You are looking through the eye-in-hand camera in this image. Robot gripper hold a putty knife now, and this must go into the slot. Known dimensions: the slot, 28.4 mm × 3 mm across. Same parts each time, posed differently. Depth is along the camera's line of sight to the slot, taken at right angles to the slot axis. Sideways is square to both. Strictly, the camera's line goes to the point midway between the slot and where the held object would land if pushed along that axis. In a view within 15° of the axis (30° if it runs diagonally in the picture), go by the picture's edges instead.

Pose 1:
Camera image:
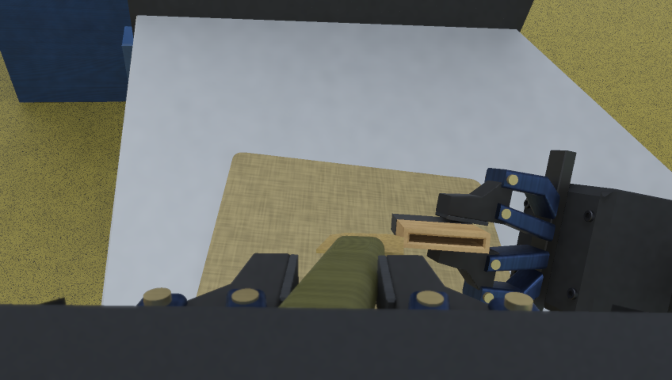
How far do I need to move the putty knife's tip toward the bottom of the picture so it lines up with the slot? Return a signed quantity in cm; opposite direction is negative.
+0.28
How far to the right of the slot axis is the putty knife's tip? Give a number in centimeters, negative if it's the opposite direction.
-2.99
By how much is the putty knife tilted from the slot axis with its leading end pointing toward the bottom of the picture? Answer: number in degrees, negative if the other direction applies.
+1
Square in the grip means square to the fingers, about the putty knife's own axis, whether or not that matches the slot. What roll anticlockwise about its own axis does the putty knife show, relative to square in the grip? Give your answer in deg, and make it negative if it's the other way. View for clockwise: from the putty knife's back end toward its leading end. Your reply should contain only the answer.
0
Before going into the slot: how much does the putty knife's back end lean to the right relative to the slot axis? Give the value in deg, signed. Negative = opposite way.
-8
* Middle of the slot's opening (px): (446, 240)
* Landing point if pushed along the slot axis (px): (368, 233)
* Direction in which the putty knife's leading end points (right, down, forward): [0.15, -0.07, 0.99]

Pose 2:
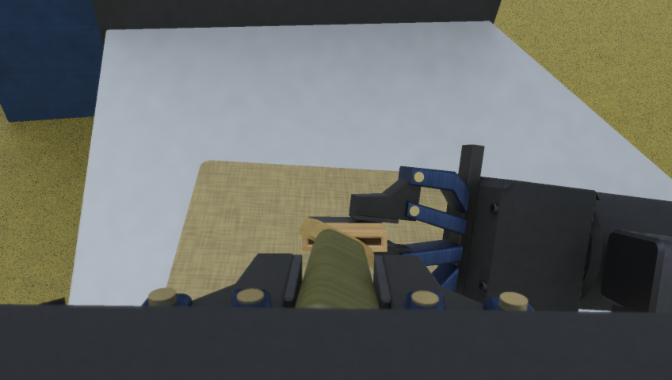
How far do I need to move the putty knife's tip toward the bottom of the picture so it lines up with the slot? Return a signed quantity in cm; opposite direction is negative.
+0.49
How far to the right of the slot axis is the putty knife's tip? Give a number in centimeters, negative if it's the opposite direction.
-0.24
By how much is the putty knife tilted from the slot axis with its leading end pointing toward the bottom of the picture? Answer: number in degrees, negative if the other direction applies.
0
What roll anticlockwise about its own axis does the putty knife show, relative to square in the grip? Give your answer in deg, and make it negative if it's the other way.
-25
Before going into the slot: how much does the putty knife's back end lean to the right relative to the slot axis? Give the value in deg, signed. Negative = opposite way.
0
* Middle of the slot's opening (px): (344, 241)
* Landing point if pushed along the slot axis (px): (338, 229)
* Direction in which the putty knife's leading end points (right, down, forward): [0.01, -0.08, 1.00]

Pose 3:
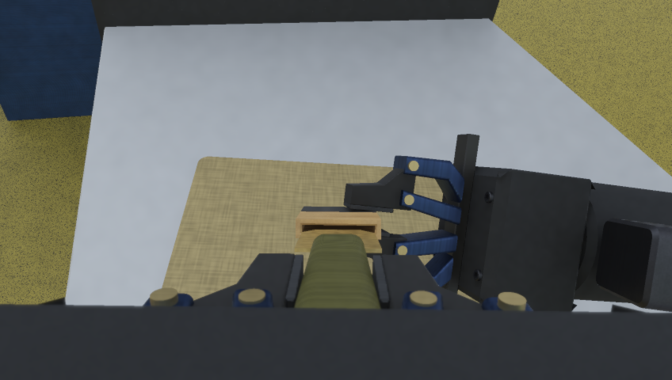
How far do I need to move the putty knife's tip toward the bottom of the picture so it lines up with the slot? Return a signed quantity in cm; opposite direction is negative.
0.00
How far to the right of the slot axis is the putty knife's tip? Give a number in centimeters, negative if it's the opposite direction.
0.00
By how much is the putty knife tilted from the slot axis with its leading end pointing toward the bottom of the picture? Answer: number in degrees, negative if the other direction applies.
0
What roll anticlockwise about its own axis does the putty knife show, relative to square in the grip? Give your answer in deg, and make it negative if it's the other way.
0
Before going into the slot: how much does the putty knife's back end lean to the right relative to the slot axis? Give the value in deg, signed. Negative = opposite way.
0
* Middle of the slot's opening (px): (338, 229)
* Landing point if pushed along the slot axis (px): (338, 229)
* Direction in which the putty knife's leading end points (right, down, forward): [0.01, -0.08, 1.00]

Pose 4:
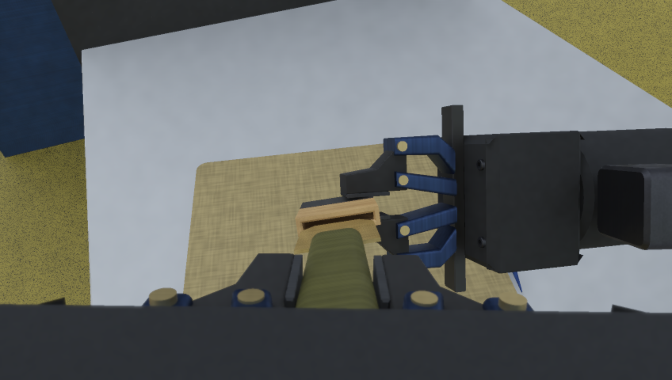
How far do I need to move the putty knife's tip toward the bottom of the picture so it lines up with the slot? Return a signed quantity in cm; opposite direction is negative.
+0.06
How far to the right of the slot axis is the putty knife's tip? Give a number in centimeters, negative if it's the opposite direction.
-0.03
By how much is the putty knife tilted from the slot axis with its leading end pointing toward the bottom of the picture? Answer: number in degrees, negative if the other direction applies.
0
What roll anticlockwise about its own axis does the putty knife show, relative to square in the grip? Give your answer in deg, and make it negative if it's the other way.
+9
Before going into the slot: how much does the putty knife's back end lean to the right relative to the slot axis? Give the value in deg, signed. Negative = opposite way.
0
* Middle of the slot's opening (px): (338, 221)
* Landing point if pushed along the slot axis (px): (337, 219)
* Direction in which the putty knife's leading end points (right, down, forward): [0.00, -0.12, 0.99]

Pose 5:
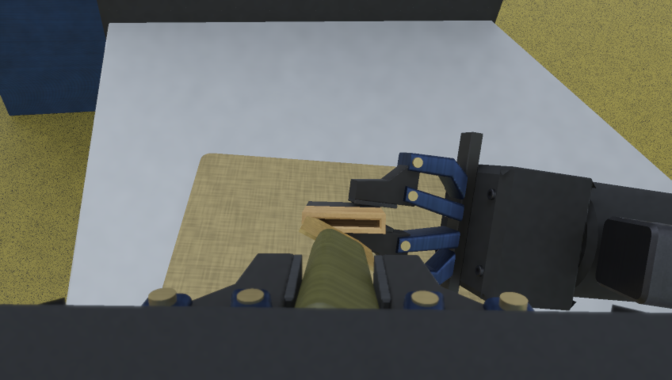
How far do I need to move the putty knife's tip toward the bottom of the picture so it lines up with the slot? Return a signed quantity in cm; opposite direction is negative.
-0.19
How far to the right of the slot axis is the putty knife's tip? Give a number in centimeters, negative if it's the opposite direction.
-0.21
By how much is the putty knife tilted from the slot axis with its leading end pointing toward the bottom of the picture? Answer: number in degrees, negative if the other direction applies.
0
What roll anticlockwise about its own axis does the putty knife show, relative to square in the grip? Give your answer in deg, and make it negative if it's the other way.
-28
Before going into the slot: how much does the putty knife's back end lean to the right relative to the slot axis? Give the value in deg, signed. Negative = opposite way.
0
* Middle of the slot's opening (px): (343, 223)
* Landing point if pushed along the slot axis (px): (338, 227)
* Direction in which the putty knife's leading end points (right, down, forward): [0.01, -0.08, 1.00]

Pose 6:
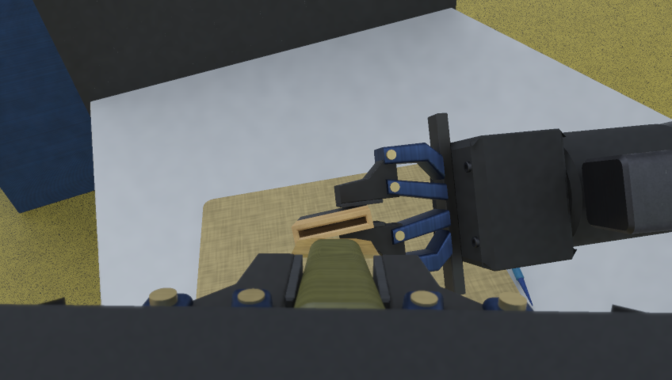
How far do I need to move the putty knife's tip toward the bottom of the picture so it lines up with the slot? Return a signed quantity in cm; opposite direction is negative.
-0.29
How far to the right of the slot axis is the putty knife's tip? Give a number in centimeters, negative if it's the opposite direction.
+0.09
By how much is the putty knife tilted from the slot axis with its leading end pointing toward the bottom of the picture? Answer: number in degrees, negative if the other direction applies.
0
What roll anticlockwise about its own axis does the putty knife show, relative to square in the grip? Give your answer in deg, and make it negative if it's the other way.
0
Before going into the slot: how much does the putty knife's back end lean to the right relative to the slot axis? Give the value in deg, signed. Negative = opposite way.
+2
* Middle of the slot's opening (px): (332, 227)
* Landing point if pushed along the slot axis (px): (334, 234)
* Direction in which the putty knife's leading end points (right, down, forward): [-0.01, -0.04, 1.00]

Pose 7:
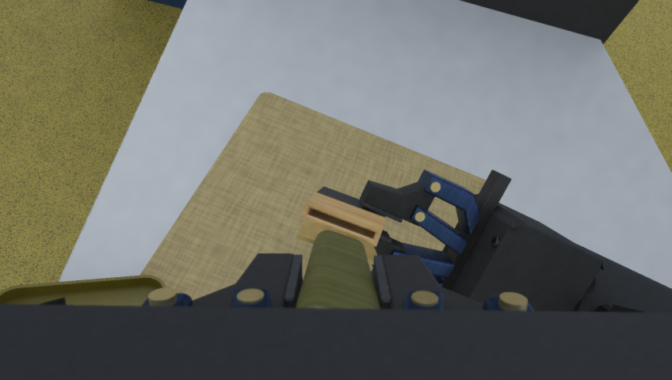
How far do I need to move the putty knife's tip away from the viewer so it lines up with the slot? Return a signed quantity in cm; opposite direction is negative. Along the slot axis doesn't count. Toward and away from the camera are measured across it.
+0.03
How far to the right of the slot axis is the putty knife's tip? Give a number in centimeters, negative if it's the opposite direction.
+0.05
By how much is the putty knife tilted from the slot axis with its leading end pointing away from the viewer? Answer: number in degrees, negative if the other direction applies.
+8
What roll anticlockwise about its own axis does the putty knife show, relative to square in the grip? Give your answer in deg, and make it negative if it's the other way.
-18
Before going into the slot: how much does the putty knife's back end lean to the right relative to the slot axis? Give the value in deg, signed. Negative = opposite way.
+5
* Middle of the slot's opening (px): (341, 223)
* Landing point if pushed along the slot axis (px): (342, 223)
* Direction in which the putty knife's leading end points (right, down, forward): [0.01, -0.08, 1.00]
